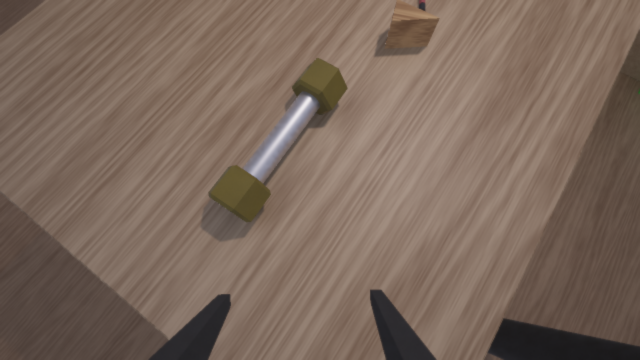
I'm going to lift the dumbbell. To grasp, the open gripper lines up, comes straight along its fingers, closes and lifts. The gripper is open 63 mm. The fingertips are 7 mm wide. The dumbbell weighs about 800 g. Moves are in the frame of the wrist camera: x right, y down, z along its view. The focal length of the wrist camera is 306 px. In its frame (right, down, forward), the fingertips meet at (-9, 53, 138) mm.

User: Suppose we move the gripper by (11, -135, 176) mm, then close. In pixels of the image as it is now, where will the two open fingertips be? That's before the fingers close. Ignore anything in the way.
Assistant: (291, 100) and (353, 99)

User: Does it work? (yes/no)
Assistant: no

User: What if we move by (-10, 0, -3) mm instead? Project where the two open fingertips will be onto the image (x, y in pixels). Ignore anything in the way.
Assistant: (206, 302) and (349, 297)
